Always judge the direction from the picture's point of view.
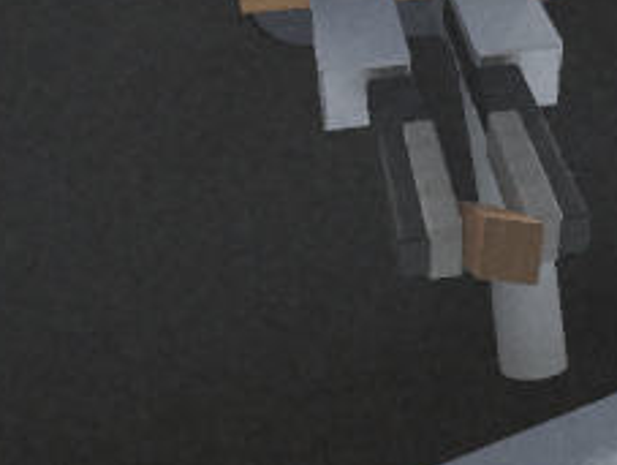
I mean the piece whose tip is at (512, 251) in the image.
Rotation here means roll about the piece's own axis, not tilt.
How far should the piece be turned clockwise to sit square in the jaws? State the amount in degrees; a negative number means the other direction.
-14

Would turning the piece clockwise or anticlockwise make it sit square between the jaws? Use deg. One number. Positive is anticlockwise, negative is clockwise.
14
